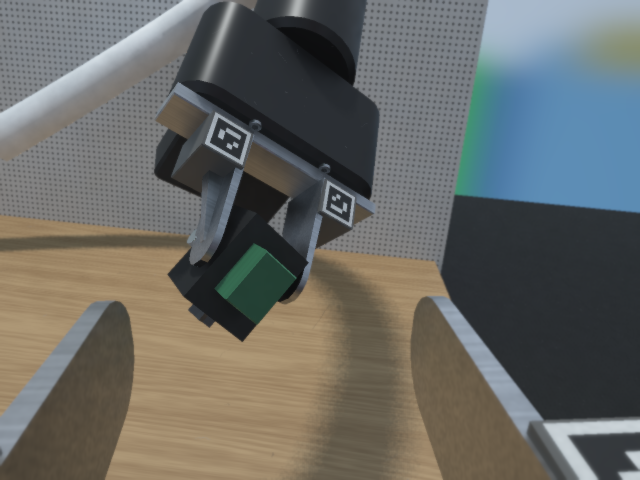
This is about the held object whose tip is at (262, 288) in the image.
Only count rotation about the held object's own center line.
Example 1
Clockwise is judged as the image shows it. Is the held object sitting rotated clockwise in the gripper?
Yes
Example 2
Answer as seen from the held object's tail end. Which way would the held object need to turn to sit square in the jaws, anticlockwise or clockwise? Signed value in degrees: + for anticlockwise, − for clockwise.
-15
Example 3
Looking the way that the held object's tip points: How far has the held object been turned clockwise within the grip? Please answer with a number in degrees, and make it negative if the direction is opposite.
-15
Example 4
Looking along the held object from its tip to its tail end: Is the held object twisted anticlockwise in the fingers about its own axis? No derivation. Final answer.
No
